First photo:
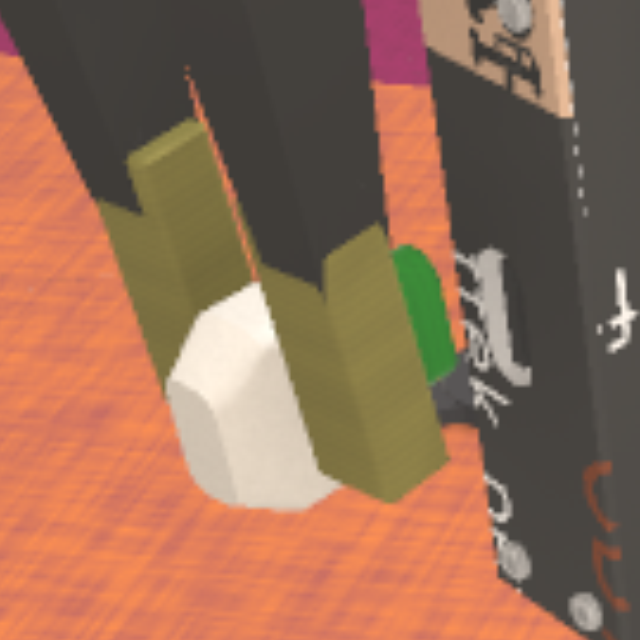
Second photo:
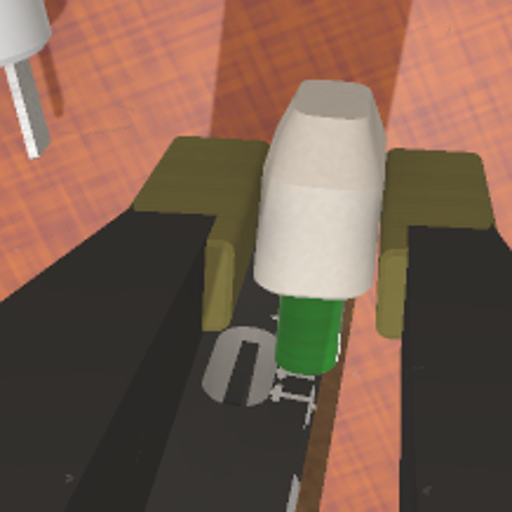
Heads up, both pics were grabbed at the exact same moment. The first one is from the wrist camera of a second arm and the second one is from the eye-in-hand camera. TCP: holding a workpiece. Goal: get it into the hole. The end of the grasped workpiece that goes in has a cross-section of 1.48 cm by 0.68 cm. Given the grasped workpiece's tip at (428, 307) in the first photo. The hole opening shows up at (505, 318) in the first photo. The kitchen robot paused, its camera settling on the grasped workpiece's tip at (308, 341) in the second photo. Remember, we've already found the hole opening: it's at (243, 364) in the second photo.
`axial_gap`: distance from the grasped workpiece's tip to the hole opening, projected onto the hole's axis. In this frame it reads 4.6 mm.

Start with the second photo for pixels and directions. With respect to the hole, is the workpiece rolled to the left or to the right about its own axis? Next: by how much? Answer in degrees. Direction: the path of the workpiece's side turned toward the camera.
right, 2°
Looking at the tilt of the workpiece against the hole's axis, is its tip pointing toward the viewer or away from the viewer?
toward
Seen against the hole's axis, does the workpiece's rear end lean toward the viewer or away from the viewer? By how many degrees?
away, 3°
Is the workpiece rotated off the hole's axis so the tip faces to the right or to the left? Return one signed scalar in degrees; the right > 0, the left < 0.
+6
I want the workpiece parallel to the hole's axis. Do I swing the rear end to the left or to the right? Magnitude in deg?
right, 6°
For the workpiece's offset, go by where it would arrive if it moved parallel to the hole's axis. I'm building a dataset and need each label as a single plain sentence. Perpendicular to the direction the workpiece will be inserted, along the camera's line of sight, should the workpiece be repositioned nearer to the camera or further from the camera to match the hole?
It should be repositioned further from the camera.
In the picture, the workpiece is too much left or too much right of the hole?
Too much right
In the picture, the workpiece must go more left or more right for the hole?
More left
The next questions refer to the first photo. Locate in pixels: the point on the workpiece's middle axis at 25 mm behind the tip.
(228, 427)
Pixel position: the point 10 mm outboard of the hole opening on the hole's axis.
(421, 356)
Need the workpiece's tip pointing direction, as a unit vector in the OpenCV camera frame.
[0.68, -0.46, 0.57]
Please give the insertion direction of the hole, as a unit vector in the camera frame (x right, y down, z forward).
[0.76, -0.38, 0.53]
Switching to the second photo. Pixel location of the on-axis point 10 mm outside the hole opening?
(259, 284)
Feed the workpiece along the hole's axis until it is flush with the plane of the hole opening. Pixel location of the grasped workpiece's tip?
(300, 377)
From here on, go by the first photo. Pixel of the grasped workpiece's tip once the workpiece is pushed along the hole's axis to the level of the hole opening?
(466, 290)
